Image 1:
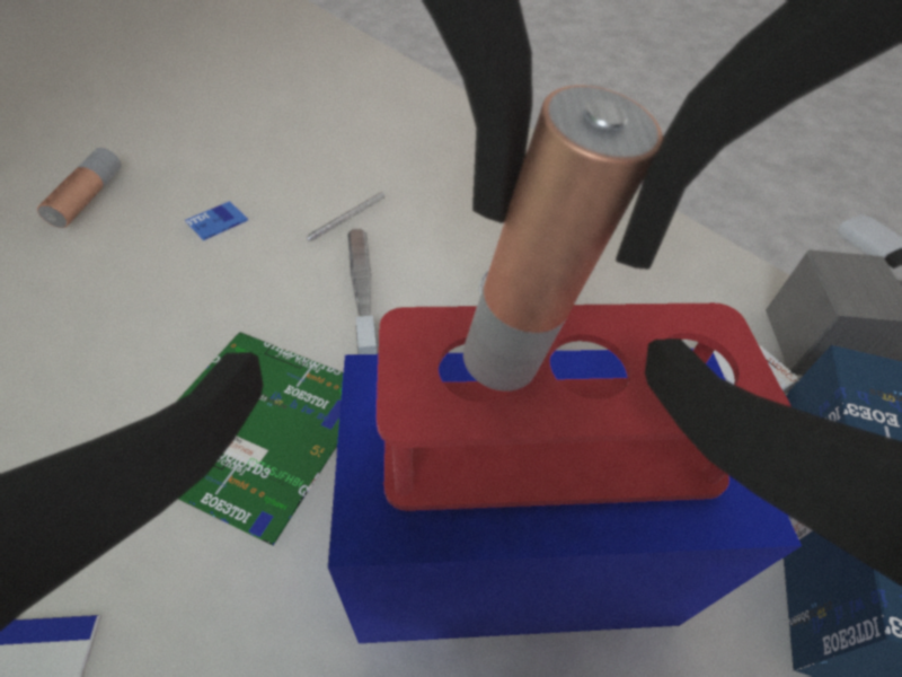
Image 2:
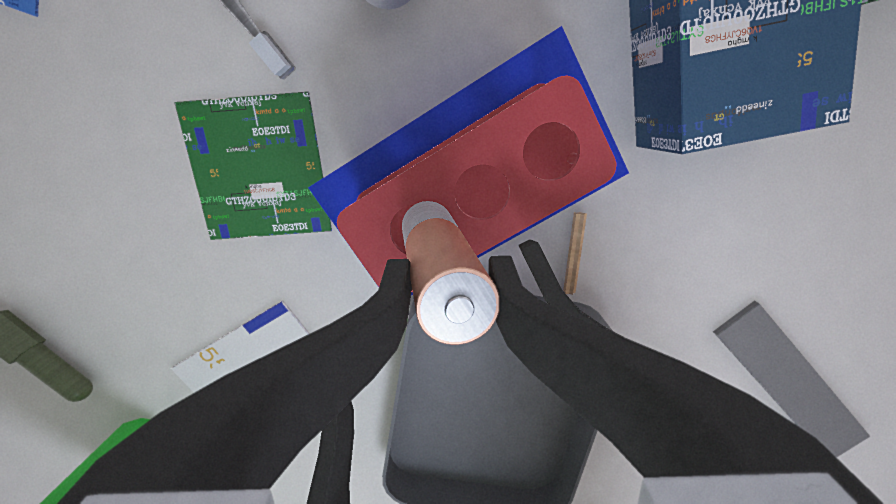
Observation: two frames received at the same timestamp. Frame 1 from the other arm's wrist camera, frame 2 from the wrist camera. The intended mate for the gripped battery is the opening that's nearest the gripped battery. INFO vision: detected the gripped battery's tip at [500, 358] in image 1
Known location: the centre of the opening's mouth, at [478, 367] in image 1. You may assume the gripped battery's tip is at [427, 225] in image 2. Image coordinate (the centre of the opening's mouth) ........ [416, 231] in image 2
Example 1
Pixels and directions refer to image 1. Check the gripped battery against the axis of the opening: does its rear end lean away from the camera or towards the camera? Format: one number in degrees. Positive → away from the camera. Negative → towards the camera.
-4

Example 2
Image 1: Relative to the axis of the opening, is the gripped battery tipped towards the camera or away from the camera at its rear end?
towards

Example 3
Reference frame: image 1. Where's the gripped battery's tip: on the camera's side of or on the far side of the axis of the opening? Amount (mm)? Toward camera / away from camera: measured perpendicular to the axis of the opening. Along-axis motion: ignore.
far side, 1.4 mm

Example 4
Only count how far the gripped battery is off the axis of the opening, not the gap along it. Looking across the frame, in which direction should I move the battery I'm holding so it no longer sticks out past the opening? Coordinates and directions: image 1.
To the left.

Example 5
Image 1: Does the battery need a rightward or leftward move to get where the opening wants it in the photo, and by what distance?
Leftward, 4.7 mm

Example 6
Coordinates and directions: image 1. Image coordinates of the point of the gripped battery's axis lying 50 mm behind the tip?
[569, 199]

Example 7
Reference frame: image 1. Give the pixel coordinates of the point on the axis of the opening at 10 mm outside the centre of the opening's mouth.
[482, 341]

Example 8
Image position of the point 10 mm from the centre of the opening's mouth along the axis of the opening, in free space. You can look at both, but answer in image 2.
[414, 238]

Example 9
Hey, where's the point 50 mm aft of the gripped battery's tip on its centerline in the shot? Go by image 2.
[448, 280]

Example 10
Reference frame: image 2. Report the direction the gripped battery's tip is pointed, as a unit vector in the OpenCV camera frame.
[-0.15, -0.33, 0.93]

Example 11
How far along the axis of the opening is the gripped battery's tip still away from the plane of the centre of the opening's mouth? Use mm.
3.1 mm

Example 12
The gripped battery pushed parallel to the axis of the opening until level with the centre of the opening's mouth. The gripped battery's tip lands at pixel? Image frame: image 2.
[427, 223]

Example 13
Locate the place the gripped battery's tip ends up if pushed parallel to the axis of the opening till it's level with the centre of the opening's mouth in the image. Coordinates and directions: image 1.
[498, 366]

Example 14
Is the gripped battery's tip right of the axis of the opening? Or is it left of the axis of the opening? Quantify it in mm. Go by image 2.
right, 3.4 mm

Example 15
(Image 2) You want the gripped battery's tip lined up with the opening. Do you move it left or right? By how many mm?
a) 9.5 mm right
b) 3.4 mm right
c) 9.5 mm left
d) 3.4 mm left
d

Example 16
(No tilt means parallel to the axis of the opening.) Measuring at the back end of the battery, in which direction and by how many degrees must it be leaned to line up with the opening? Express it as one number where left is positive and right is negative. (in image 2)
+8°

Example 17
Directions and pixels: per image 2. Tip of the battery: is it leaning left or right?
Left.
